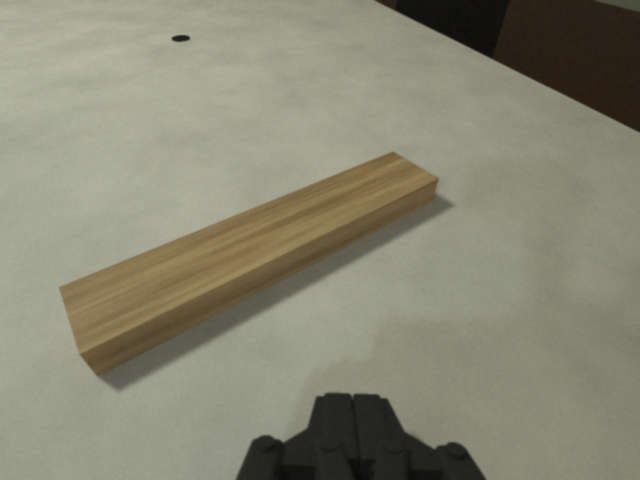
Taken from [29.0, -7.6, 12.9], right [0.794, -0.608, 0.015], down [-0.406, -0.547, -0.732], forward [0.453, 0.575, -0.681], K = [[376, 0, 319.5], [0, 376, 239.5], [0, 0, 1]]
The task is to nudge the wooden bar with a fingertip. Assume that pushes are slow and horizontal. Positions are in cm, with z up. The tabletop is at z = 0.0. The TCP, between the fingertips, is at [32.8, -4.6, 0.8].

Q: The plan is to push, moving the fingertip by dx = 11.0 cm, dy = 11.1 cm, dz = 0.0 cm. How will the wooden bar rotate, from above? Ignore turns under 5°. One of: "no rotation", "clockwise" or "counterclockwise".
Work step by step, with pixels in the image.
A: The push goes from [351, 420] to [368, 159].
In the image, it goes mostly up.
The center of mass is at [281, 236].
The push's line passes right of the center of mass.
Pushing up, right of the center of mass, turns it counterclockwise.
Answer: counterclockwise
